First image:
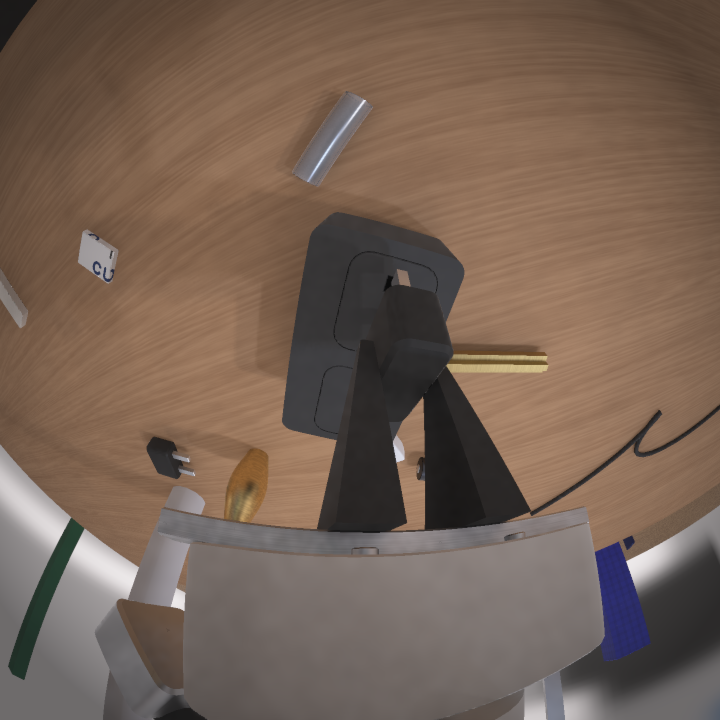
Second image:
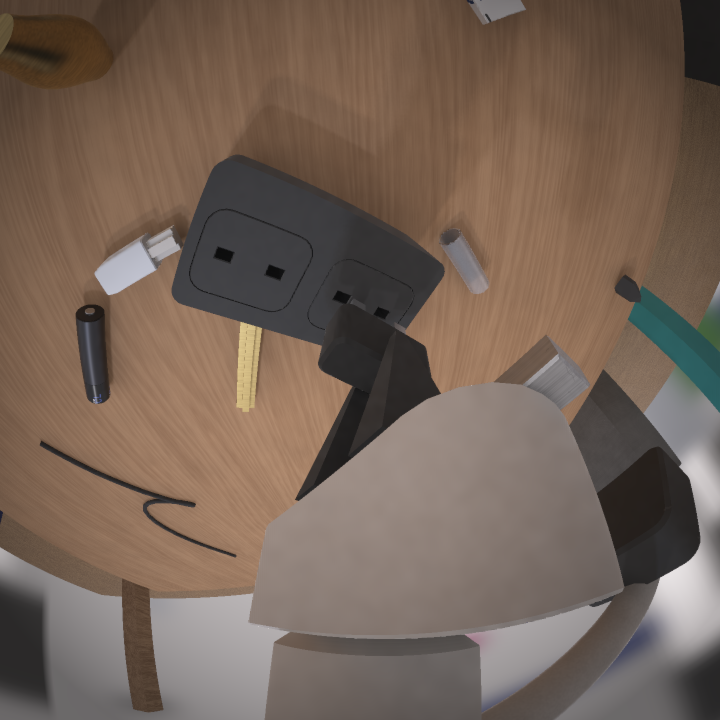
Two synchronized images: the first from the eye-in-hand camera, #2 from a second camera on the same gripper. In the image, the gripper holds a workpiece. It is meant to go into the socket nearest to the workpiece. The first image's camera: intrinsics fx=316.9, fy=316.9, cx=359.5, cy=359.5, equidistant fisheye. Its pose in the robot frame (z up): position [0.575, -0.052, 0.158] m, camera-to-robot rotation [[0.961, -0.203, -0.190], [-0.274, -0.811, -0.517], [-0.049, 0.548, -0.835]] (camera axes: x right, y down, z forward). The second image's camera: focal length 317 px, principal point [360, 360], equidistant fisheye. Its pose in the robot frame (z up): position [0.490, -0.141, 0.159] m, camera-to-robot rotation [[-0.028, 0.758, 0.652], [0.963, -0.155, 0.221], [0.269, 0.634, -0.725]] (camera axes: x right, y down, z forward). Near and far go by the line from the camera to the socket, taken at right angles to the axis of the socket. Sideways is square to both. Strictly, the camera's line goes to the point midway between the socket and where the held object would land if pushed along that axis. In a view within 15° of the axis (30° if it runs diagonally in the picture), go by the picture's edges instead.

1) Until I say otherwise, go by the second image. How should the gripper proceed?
Swing the workpiece's tail end 16° right and 10° to the far side, pivoting on its leading end. Move the workpiece 4 mm left and 6 mm to the near side. Then push it straight in.
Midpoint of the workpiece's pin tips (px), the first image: [389, 298]
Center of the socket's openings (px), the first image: [383, 309]
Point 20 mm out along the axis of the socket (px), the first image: [384, 333]
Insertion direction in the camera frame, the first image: [0.05, -0.55, 0.83]
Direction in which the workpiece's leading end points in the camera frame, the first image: [-0.02, -0.78, 0.63]
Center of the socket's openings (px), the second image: [362, 305]
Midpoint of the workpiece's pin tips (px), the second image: [377, 316]
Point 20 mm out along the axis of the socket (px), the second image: [376, 330]
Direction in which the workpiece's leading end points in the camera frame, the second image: [0.05, -0.64, 0.77]
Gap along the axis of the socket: 4 mm
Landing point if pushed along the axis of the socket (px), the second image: [374, 311]
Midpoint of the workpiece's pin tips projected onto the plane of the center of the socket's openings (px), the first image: [389, 294]
